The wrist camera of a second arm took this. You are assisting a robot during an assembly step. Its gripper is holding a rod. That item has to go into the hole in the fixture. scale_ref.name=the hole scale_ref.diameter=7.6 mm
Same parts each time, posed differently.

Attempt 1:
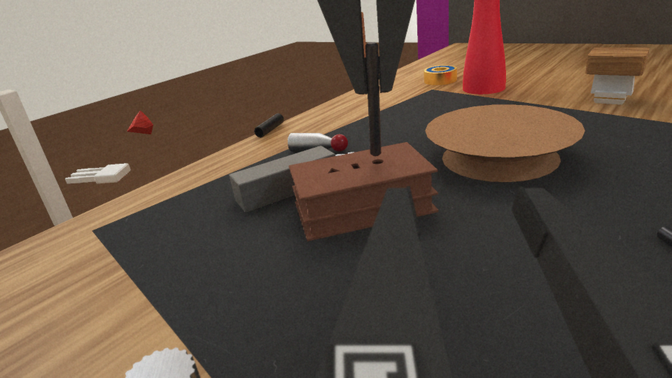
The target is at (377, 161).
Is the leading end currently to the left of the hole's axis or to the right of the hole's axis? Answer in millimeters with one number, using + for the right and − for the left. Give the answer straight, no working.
-0.9
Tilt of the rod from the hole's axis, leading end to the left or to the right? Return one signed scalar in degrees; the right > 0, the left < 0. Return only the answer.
-2
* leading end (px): (375, 154)

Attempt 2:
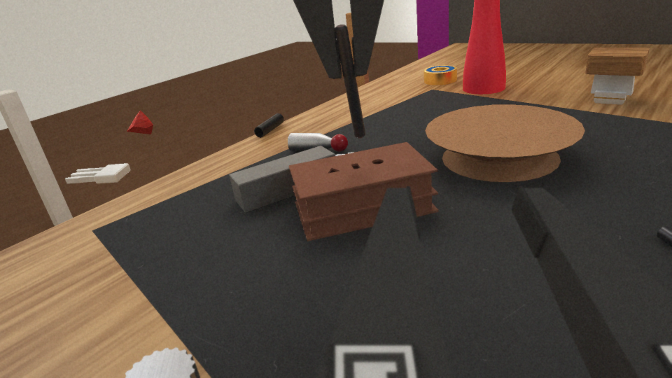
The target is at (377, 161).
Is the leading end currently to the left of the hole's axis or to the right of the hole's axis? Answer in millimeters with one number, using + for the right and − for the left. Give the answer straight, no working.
-9.8
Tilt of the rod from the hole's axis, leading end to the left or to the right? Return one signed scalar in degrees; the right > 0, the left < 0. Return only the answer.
4
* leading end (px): (360, 136)

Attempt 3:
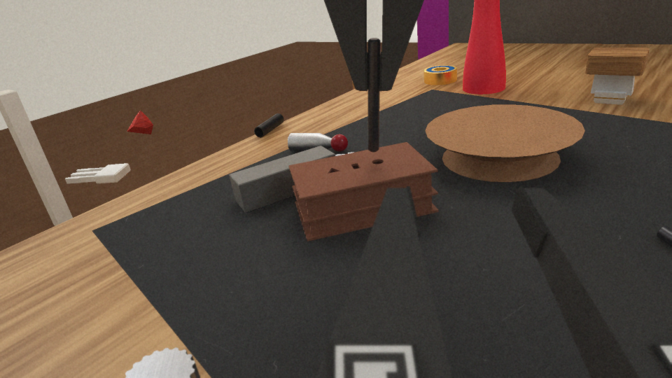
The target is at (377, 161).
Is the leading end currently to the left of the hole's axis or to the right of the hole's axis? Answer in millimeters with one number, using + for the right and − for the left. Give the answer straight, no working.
-2.2
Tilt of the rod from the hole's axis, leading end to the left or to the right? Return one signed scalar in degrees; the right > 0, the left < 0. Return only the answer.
-5
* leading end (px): (373, 150)

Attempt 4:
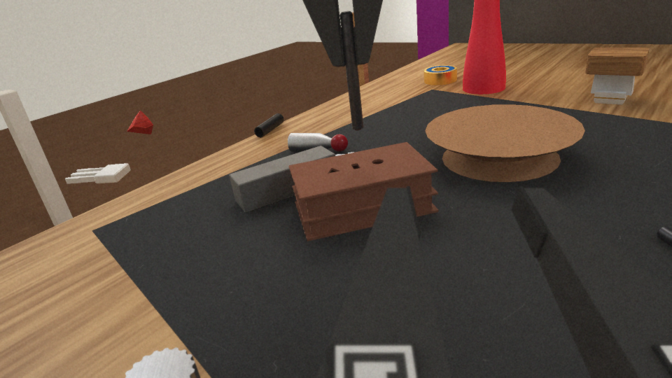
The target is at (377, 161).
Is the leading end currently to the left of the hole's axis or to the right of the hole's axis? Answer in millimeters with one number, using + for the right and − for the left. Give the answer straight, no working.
-10.7
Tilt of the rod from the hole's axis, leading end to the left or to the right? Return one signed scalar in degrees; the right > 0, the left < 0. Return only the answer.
0
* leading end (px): (358, 129)

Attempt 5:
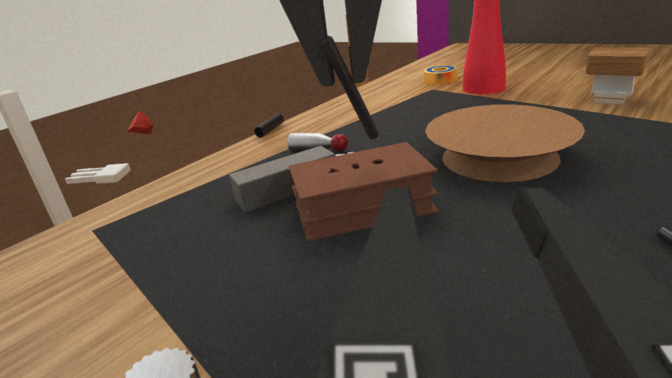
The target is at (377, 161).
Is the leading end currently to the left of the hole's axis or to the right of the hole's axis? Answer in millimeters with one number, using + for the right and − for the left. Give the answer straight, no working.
-0.8
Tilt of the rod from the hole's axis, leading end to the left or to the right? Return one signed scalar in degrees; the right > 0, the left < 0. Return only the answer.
19
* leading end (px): (374, 137)

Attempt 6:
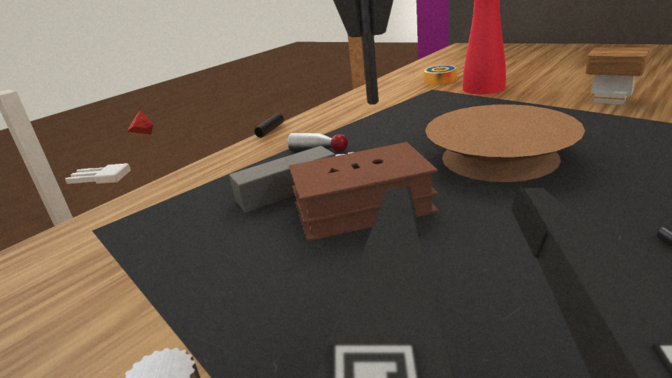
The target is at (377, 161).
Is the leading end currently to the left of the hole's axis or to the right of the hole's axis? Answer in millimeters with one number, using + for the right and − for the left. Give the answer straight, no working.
0.0
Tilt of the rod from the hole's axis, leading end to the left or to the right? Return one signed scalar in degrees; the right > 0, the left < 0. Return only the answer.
0
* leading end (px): (373, 103)

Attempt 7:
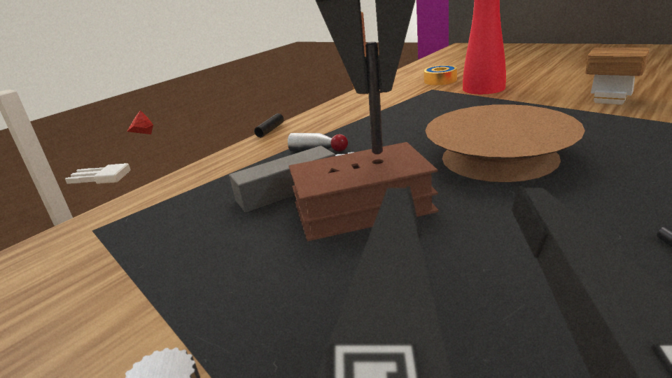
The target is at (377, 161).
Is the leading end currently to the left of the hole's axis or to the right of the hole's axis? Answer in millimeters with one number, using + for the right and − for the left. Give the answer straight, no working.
0.2
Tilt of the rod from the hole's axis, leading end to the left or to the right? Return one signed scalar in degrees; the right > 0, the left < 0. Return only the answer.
-1
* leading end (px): (377, 153)

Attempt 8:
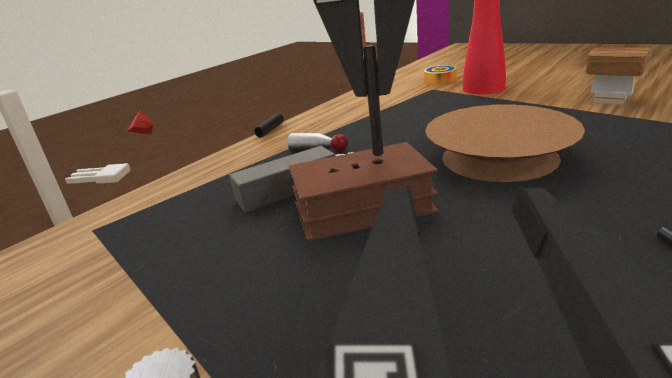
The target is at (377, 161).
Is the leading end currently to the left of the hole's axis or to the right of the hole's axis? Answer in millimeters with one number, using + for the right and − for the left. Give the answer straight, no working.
0.7
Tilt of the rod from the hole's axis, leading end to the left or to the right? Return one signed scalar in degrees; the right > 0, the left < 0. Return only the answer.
0
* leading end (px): (378, 154)
